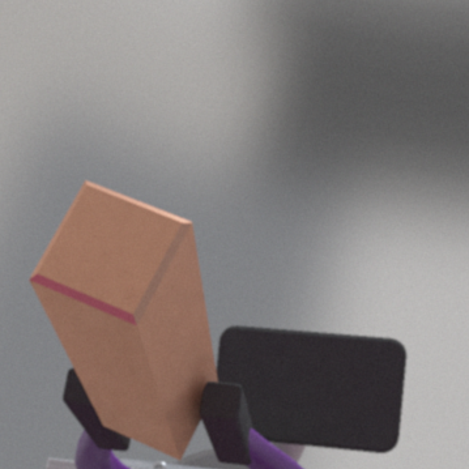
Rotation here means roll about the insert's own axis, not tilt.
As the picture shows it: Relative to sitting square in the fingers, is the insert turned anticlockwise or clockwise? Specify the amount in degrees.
17° clockwise

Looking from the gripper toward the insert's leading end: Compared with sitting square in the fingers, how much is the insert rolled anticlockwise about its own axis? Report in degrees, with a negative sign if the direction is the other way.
17

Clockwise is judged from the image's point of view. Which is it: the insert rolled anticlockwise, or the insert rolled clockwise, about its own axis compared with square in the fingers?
Clockwise

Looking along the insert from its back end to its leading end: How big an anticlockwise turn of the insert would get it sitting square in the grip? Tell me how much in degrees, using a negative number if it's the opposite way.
-17
